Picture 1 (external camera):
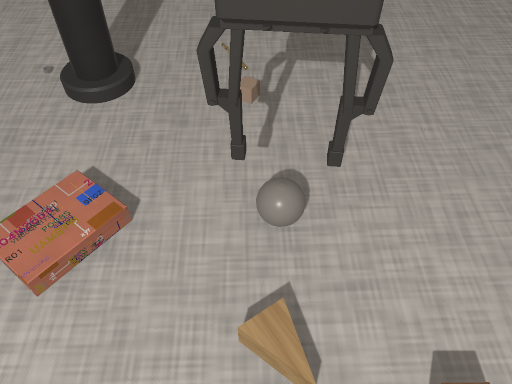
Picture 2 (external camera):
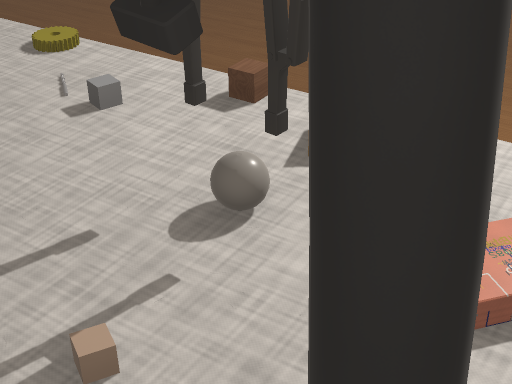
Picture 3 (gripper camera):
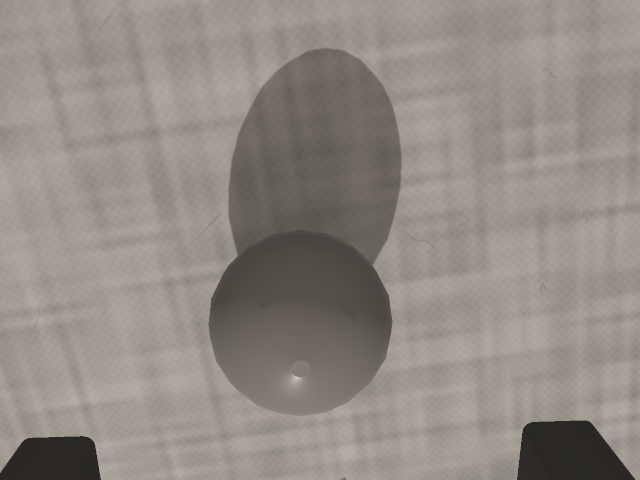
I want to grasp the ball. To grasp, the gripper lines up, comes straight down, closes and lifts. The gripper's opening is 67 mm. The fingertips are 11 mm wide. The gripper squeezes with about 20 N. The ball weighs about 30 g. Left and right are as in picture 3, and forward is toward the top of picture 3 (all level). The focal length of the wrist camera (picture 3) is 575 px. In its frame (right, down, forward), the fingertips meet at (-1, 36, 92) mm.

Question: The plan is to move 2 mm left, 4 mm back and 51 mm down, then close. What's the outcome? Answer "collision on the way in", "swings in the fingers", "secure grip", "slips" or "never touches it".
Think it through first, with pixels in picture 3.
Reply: Open fingertips: (165, 339) and (436, 331)
Their height above the table: 27 mm
Way in: clear.
The fingers overlap it by 19 mm from their tips.
Width at the pads: 44 mm
Once gripped, the pads press on it about 10° from head-on.
Weight: about 30 g
Center of mass: (300, 320), 2 mm horizontally from the middle of where it's gripped
The pads can hold that.
Answer: secure grip

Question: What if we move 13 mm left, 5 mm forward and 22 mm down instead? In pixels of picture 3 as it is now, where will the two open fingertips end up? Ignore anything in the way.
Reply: (67, 368) and (414, 358)
